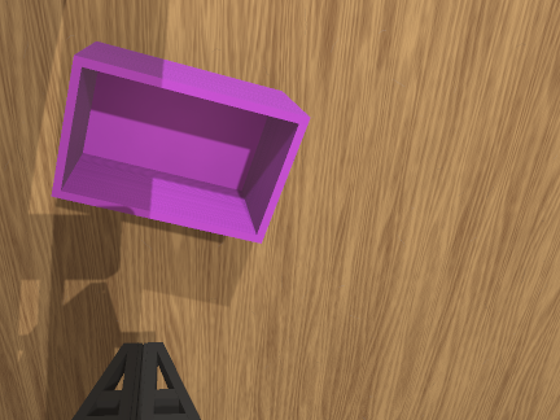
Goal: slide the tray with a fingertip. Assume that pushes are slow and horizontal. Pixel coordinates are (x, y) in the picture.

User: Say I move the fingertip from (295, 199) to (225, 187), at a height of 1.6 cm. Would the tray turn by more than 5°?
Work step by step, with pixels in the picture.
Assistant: In the picture, it goes mostly left.
The center of mass is at (176, 136).
The push's line passes below the center of mass.
Pushing left, below the center of mass, turns it clockwise.
Answer: Yes.
